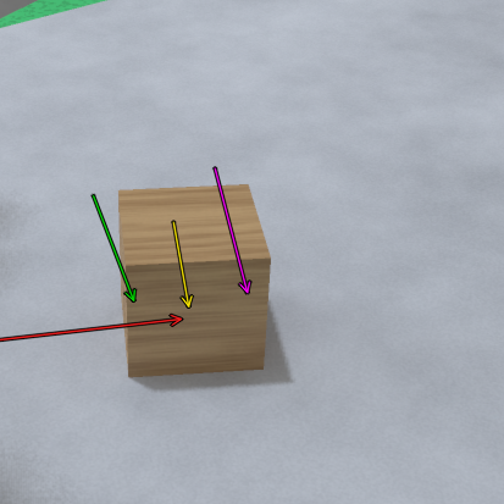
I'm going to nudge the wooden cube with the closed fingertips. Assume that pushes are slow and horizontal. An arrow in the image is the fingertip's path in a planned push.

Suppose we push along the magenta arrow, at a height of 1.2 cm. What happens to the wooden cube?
It slides, and turns clockwise by about 35° (seen from above).
